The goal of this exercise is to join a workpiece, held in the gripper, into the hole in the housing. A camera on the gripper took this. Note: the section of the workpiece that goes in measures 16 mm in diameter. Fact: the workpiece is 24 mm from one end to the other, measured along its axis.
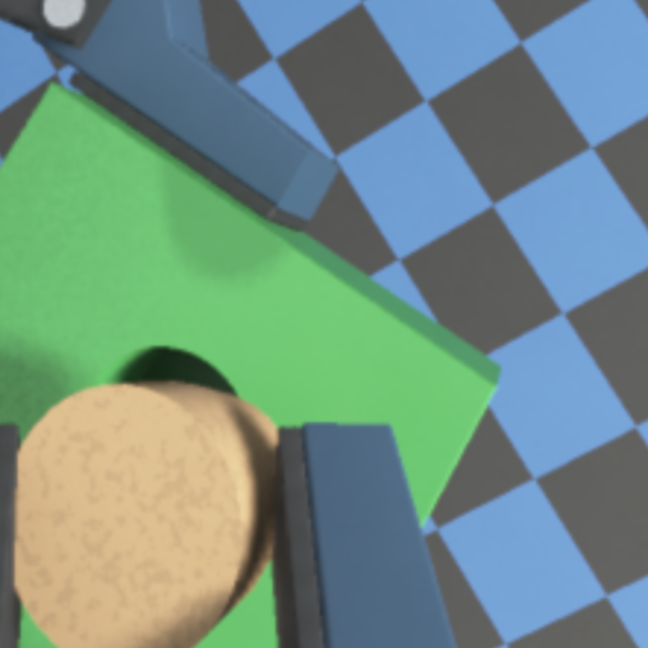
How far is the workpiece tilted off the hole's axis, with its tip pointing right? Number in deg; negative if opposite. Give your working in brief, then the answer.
Tip at (216, 481)
20 mm back along its center line: (139, 515)
If it were straight, that would be at (163, 518)
The difference has a component of 24.7 px left
At about 14.09 px/mm, that's 24.7 / 14.09 = 1.8 mm
Its back end leans asin(1.8 / 20) = 5° that way, so its tip points right
Answer: 5

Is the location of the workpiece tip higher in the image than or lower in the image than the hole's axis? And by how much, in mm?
1.0 mm lower

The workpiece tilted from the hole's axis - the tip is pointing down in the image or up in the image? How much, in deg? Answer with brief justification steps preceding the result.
Tip at (216, 481)
20 mm back along its center line: (139, 515)
If it were straight, that would be at (163, 518)
The difference has a component of 2.2 px up in the image
At about 16.4 px/mm, that's 2.2 / 16.4 = 0.1 mm
Its back end leans asin(0.1 / 20) = 0° that way
Answer: 0°

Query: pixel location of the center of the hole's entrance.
(161, 447)

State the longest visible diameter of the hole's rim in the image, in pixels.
208

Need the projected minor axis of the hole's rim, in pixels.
180

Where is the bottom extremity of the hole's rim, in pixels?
(162, 554)

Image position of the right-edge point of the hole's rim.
(253, 450)

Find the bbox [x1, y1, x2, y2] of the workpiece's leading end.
[140, 392, 294, 573]

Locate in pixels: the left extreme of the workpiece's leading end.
(140, 478)

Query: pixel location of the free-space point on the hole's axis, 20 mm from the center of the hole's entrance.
(106, 475)
